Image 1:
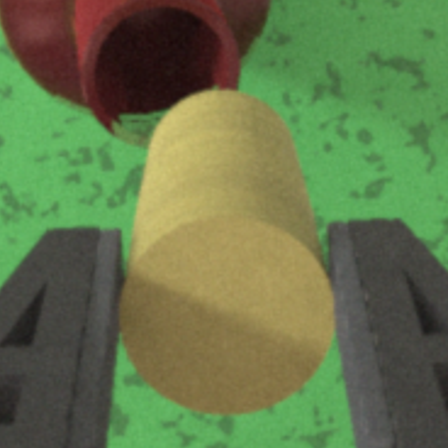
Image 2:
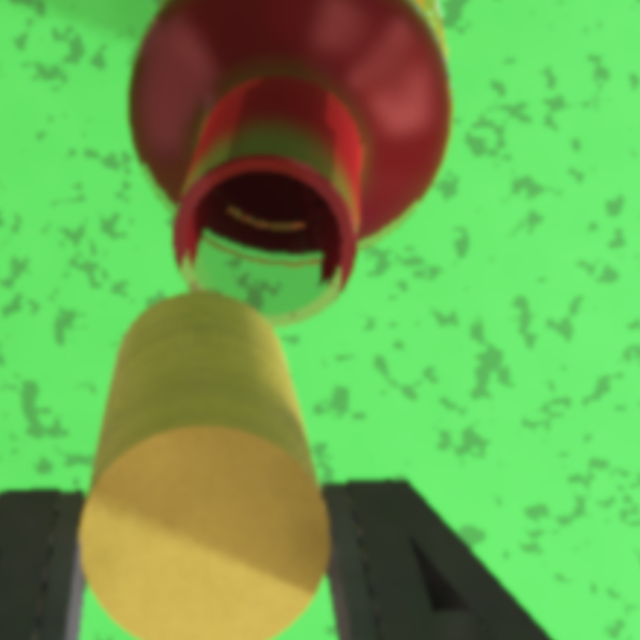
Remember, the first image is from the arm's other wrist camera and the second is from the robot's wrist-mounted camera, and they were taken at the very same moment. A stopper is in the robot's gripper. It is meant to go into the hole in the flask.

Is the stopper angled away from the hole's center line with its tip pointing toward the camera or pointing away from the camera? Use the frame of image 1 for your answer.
Toward

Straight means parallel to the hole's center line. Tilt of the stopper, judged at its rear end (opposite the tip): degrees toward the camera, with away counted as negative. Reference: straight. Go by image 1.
-2°

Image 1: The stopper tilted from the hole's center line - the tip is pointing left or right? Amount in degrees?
8° right

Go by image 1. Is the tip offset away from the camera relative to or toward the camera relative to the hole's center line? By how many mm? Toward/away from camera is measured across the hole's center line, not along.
1.2 mm away
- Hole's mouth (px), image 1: (161, 72)
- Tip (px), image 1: (222, 160)
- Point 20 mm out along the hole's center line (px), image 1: (177, 125)
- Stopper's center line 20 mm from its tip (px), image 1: (225, 255)
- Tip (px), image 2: (200, 372)
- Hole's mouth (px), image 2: (263, 243)
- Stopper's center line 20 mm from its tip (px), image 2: (203, 475)
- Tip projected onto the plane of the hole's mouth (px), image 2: (230, 241)
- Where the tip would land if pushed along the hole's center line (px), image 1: (190, 72)
